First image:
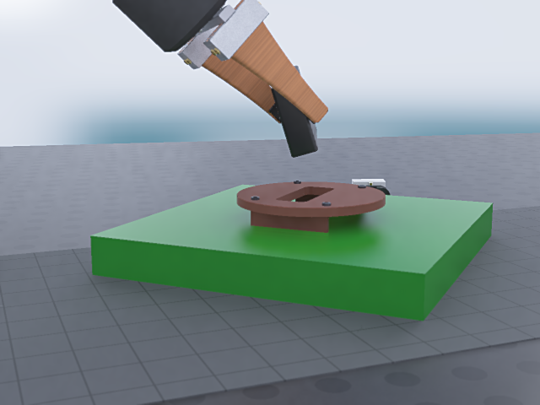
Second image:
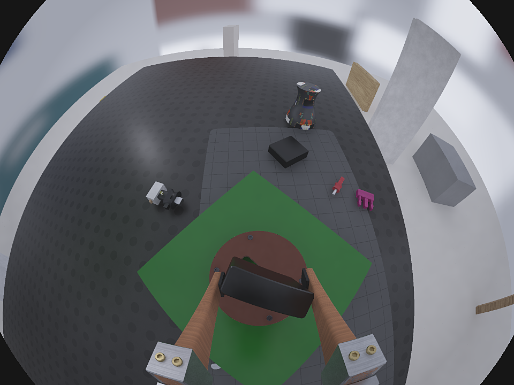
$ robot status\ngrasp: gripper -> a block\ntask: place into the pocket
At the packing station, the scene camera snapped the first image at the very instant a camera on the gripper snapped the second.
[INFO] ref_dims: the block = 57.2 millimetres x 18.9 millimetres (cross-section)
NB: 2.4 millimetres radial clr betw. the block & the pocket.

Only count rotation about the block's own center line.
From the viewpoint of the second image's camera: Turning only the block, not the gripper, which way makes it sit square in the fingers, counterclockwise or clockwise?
Counterclockwise
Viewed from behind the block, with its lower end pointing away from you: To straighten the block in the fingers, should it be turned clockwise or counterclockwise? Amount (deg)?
Counterclockwise, 25°
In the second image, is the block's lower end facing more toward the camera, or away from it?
Away
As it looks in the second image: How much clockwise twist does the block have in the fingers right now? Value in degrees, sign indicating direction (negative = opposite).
+25
